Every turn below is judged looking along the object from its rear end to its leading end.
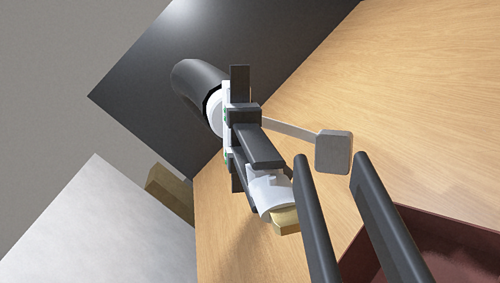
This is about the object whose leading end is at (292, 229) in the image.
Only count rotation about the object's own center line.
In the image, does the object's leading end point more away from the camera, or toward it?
Toward
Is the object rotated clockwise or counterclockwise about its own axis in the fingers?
Clockwise
